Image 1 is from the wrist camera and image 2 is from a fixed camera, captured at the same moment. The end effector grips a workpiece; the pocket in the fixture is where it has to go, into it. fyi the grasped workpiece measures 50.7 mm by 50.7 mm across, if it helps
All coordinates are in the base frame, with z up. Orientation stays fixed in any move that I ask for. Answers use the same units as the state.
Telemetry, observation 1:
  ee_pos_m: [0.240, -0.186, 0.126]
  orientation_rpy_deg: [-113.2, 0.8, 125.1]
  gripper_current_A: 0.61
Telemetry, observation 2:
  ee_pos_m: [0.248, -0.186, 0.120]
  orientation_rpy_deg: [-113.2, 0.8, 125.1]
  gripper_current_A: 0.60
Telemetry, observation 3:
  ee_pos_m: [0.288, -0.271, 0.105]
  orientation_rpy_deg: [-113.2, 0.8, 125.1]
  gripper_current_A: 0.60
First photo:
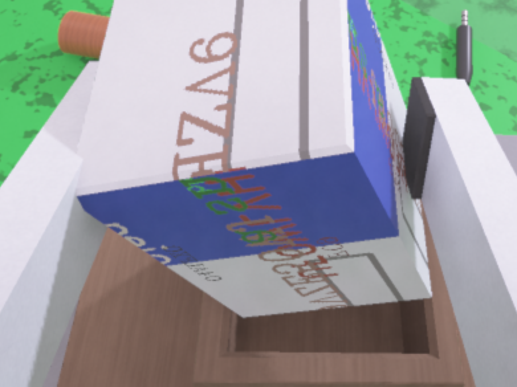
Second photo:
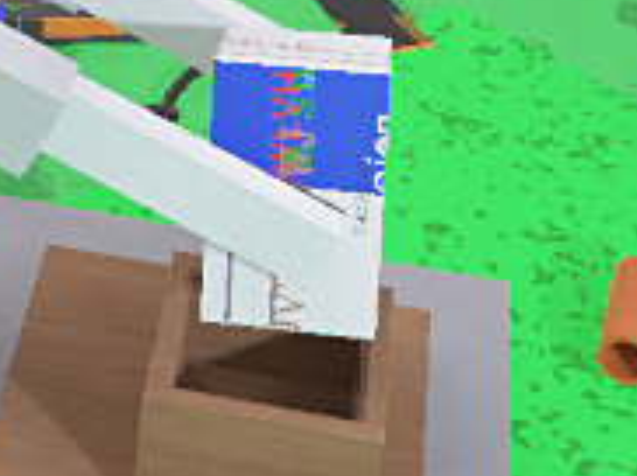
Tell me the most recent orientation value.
[-113.2, 0.8, 125.1]
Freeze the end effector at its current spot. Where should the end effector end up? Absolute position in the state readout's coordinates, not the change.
[0.288, -0.271, 0.105]
